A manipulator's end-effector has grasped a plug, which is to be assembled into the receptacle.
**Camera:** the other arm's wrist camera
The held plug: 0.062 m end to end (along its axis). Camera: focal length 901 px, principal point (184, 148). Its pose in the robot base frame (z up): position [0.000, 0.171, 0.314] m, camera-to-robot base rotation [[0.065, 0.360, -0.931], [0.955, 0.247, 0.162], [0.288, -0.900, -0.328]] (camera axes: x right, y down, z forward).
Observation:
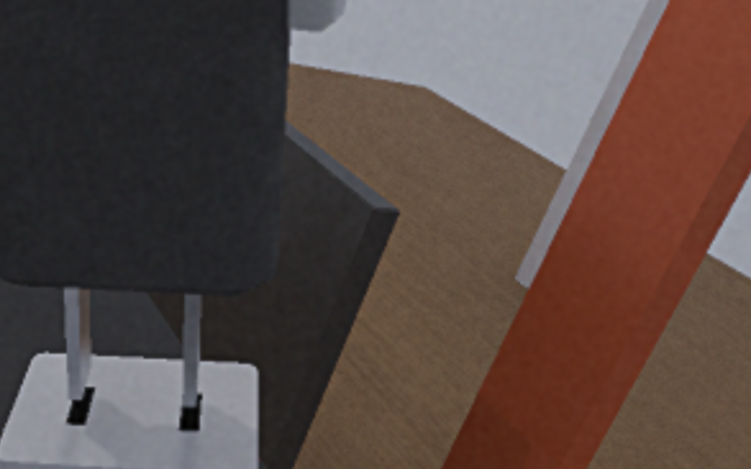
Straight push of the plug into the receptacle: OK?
Yes. It's lined up and straight, so push it straight in.
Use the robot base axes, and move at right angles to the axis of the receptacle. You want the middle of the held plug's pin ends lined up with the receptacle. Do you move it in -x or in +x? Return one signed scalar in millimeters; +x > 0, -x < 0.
0.0
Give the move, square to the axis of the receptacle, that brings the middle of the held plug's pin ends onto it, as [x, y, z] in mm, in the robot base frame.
[0.0, 0.0, 0.0]
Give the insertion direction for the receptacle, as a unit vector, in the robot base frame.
[0.00, 0.27, -0.96]
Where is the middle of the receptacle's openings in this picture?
(135, 408)
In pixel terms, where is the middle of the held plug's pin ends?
(135, 388)
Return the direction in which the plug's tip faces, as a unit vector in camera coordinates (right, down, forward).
[-0.02, 0.93, 0.36]
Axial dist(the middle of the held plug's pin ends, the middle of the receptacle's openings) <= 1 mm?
No
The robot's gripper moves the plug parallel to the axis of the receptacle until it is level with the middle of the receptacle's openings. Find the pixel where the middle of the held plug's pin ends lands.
(135, 408)
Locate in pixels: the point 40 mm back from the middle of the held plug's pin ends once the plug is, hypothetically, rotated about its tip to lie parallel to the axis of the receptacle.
(133, 46)
